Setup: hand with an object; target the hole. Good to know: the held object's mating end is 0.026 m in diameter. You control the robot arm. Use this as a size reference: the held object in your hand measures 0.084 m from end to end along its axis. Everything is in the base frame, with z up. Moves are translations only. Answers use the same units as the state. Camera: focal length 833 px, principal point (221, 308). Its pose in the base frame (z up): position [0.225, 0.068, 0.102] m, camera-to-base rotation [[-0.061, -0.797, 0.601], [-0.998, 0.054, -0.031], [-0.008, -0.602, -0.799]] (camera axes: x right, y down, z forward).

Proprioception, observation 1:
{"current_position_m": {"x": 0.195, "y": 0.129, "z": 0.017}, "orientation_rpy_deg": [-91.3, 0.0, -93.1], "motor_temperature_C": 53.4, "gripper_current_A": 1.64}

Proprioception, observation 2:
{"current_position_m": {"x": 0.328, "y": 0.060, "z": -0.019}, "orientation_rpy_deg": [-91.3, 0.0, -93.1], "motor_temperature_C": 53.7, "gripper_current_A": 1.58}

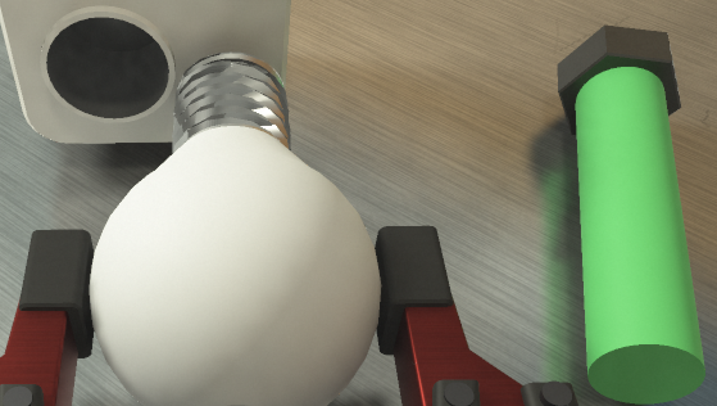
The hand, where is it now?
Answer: {"x": 0.328, "y": 0.060, "z": -0.019}

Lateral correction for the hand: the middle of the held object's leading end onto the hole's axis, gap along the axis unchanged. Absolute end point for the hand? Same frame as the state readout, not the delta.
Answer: {"x": 0.329, "y": 0.088, "z": -0.014}
